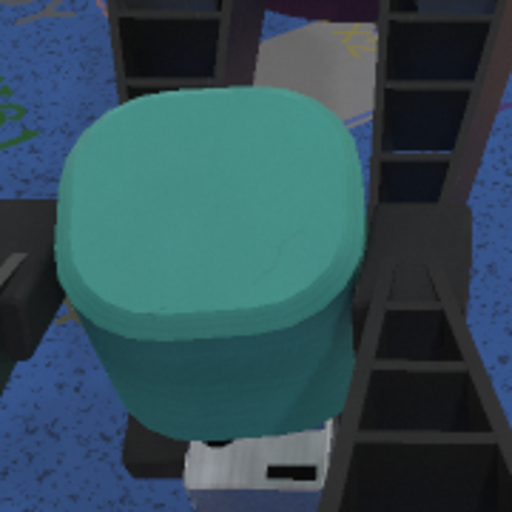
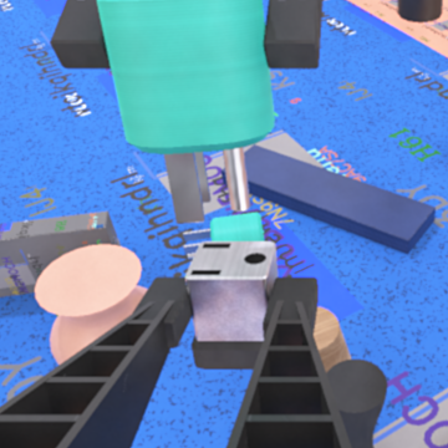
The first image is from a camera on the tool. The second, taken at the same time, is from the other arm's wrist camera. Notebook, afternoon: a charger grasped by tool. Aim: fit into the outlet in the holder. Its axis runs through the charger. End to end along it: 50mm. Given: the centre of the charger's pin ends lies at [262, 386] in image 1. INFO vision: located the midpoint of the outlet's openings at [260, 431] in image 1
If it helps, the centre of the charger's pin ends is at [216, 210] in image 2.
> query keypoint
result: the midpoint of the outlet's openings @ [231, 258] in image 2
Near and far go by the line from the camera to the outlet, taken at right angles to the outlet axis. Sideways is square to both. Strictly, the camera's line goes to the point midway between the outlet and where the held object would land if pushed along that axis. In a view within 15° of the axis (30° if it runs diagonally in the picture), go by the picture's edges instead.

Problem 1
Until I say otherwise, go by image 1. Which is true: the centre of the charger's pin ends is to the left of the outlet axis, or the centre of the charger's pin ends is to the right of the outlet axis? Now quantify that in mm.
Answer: right, 2.0 mm
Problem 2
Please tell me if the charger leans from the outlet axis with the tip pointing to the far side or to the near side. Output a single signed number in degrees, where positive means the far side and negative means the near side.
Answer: 6
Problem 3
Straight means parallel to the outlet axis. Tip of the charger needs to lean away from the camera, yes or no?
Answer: No
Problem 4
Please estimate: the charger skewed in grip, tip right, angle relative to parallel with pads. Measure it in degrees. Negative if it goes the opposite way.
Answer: -2
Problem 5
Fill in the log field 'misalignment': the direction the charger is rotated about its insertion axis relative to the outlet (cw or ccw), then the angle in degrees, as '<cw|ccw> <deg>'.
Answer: ccw 7
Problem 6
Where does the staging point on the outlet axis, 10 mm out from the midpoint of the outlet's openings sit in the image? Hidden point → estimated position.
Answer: [249, 397]
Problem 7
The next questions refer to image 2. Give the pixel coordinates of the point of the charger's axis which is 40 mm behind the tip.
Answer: [189, 36]
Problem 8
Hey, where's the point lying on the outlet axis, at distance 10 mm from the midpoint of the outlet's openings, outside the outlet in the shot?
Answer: [227, 223]
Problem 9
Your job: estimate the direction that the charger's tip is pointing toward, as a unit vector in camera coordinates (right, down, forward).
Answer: [0.04, 0.90, 0.44]
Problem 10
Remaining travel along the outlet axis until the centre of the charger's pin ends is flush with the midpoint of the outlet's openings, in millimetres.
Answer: 13.4 mm
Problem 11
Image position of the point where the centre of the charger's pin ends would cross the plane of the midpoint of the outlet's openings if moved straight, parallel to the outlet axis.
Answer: [223, 258]
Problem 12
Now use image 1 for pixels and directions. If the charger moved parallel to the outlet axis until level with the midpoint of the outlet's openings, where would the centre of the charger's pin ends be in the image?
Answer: [276, 432]
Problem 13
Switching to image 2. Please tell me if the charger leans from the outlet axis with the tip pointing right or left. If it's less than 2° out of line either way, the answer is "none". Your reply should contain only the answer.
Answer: none
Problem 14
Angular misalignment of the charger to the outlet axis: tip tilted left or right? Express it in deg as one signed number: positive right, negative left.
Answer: 1
